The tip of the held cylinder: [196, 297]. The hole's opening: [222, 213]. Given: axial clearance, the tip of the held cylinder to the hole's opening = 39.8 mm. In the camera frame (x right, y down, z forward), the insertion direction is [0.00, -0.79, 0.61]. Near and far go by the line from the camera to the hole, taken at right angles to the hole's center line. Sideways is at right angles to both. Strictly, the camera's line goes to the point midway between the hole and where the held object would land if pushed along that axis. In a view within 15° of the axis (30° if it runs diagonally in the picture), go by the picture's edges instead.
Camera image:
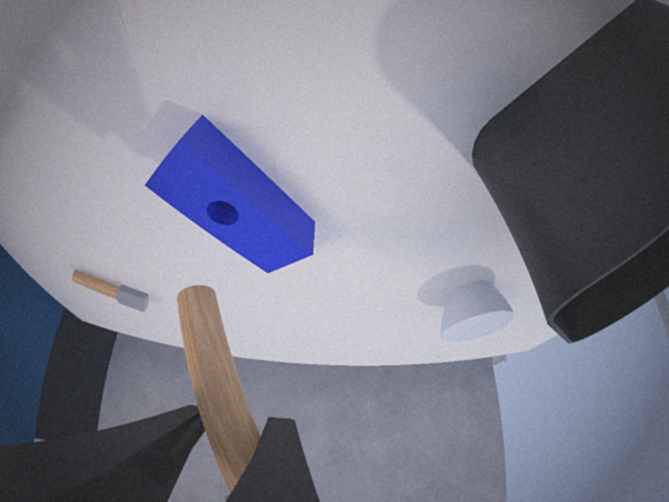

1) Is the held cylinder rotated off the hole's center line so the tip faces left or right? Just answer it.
left

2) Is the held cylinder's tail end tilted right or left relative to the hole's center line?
right
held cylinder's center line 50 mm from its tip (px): [238, 447]
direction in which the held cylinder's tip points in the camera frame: [-0.43, -0.72, 0.54]
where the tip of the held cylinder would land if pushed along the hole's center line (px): [224, 213]
